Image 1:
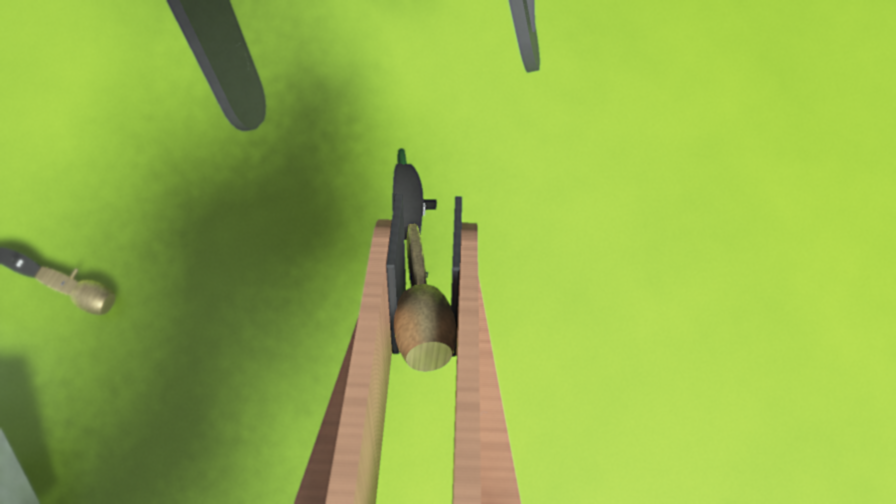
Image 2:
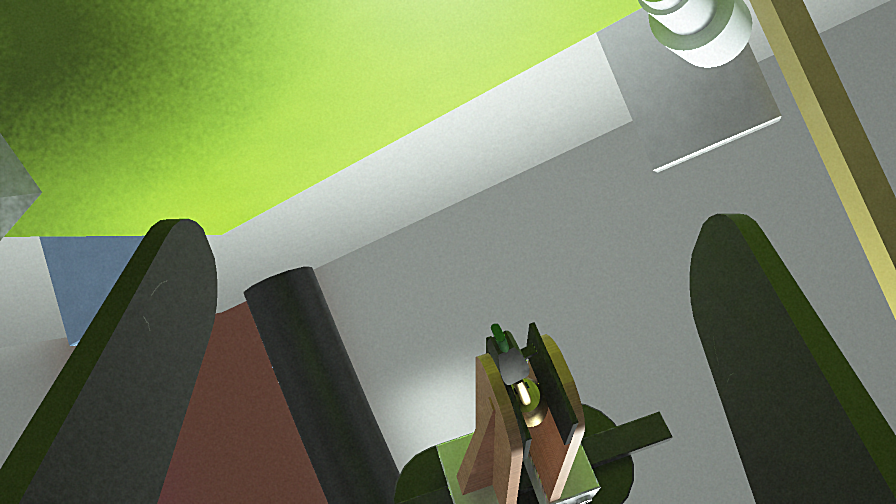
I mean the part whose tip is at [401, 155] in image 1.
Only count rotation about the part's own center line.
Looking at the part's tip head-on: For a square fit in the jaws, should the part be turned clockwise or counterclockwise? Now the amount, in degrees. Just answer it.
clockwise, 5°
